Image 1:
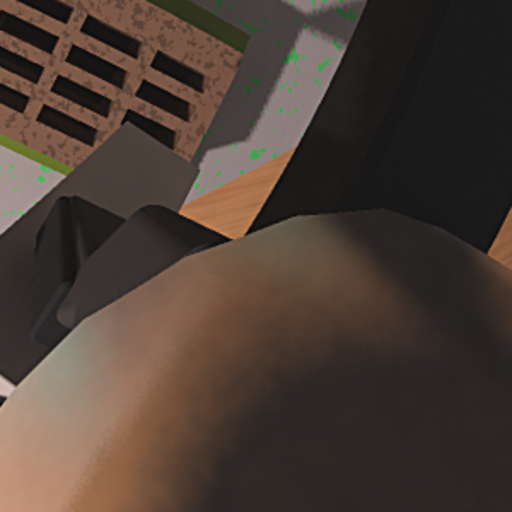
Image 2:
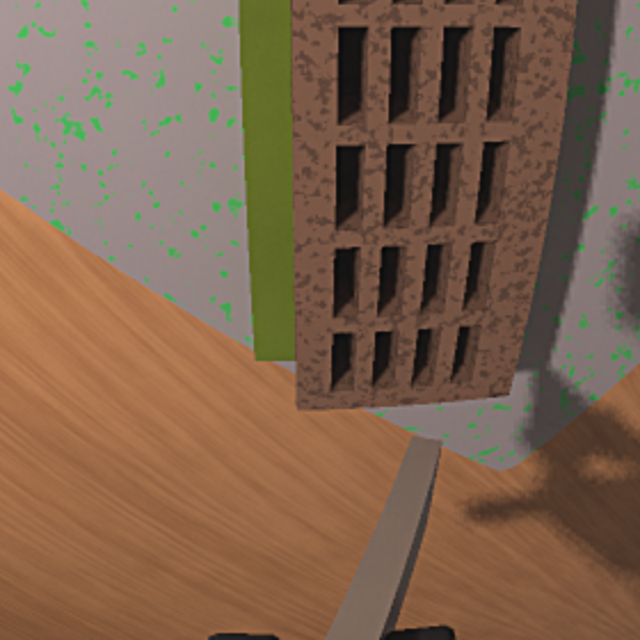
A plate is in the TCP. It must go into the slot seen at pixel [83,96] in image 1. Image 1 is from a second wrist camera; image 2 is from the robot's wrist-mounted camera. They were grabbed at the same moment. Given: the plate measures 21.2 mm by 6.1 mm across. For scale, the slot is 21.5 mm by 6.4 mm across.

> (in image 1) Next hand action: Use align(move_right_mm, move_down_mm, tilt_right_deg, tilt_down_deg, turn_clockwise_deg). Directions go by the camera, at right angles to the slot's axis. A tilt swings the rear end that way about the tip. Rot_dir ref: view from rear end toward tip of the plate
align(-15.0, -6.9, 28, -8, -2)
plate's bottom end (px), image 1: [157, 154]
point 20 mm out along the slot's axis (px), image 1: [87, 106]
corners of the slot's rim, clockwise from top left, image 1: [58, 73], [116, 102], [107, 118], [49, 90]
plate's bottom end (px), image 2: [419, 482]
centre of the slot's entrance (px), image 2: [391, 282]
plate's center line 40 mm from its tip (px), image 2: [375, 607]
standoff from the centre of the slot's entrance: 48.4 mm
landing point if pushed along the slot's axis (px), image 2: [388, 334]
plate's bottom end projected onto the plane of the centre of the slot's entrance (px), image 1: [127, 116]

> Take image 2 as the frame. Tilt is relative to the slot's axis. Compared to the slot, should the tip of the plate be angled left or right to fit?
Left.

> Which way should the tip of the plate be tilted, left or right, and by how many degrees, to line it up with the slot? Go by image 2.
Left, 13.9 degrees
